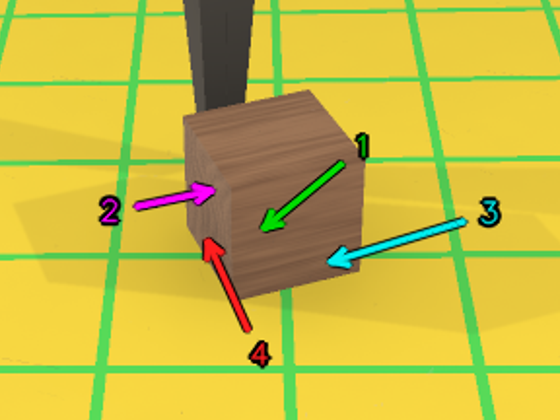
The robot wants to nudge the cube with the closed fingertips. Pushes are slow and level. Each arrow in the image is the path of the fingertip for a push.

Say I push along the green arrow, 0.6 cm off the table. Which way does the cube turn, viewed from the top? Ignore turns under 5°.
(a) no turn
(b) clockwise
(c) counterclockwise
c
